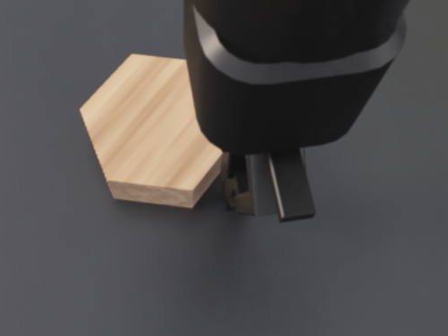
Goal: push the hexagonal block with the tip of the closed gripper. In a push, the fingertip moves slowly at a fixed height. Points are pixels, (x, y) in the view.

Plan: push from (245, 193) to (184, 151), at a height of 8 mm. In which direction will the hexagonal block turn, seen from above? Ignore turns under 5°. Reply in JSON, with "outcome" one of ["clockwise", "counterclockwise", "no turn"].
{"outcome": "no turn"}
